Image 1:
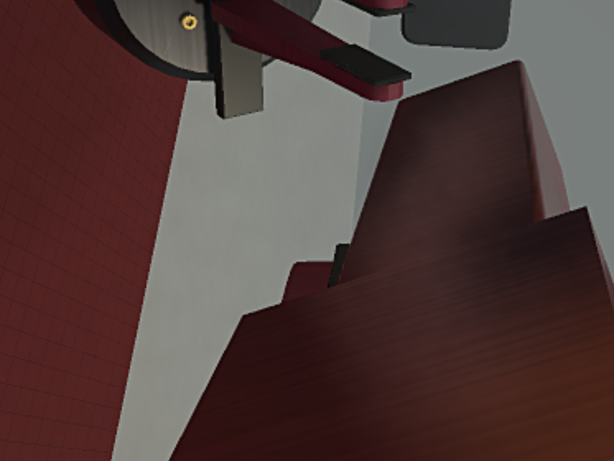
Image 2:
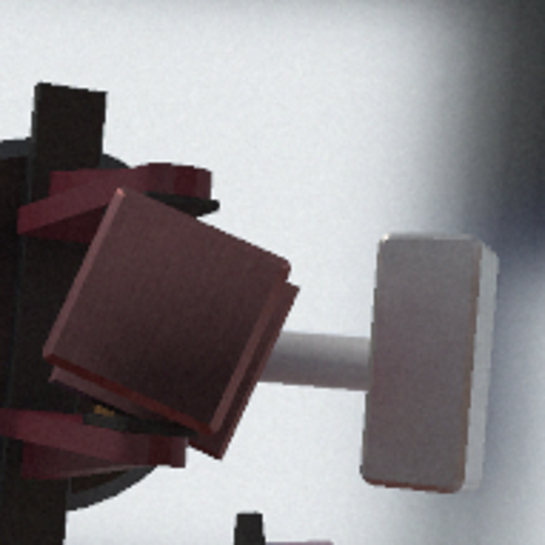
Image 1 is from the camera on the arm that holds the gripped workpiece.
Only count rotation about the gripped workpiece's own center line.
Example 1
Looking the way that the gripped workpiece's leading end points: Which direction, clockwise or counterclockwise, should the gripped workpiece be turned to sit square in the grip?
Clockwise

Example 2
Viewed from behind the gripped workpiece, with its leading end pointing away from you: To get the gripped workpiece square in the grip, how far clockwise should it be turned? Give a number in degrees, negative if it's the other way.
19

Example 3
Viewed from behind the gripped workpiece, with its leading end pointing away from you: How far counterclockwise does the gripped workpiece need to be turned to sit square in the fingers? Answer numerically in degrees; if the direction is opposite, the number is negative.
-19

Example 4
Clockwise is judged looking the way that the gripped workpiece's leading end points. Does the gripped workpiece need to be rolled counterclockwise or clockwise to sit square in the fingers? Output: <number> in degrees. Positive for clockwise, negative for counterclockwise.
19
